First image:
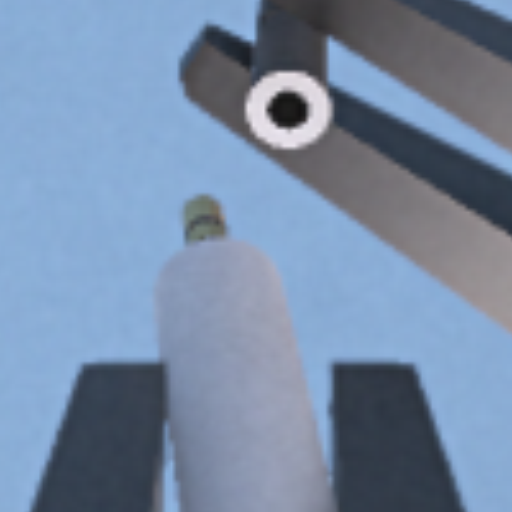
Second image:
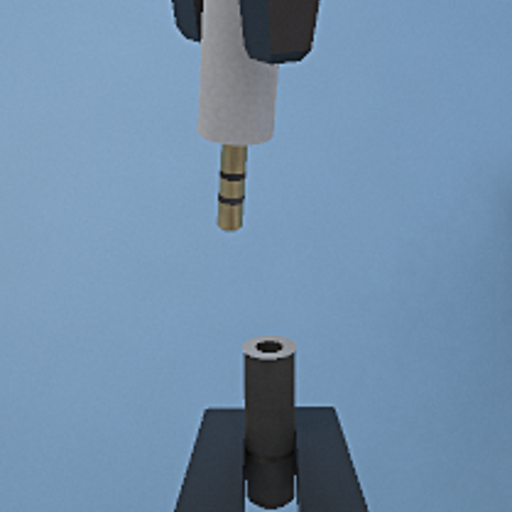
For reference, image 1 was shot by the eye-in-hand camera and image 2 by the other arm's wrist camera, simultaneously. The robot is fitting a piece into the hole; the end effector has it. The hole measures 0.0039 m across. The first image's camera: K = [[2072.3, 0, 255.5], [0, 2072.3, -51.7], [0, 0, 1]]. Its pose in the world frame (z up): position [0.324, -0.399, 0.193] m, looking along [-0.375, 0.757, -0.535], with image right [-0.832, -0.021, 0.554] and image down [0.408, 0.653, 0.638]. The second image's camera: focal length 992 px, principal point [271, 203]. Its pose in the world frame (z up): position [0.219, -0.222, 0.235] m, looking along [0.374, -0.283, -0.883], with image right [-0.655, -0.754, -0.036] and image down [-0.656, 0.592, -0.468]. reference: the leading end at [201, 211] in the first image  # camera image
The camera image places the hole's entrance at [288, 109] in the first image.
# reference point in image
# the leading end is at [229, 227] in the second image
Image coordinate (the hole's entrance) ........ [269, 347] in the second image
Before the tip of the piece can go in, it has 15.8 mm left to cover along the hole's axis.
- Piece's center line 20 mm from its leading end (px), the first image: [225, 336]
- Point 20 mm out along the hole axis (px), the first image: [282, 215]
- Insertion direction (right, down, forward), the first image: [0.04, -0.35, 0.94]
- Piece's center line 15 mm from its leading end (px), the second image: [235, 124]
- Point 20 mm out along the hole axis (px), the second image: [268, 208]
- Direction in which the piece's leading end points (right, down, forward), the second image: [-0.07, 0.91, 0.40]
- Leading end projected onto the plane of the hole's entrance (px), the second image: [231, 333]
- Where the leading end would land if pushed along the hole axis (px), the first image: [212, 128]

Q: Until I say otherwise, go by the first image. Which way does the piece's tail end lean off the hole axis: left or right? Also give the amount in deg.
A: Right, 8.4°

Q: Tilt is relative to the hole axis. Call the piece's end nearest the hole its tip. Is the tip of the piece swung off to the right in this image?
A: No.

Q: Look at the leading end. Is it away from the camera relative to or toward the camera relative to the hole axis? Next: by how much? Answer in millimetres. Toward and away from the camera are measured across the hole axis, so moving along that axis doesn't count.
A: Away, 2.5 mm

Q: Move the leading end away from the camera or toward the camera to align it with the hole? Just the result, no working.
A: Toward

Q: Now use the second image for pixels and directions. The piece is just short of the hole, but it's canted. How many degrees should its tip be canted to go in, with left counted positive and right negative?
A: -4.5°
